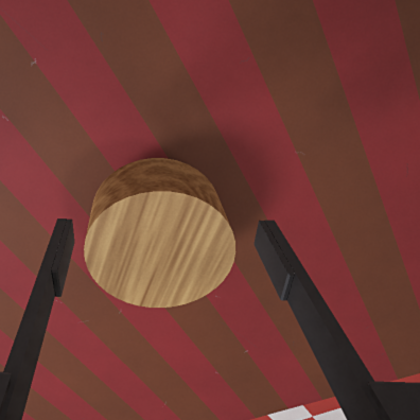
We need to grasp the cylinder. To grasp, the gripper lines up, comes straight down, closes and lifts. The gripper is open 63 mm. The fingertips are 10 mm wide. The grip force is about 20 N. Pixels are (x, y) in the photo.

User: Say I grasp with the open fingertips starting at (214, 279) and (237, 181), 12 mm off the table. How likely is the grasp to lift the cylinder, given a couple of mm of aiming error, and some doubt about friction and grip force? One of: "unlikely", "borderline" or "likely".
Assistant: unlikely
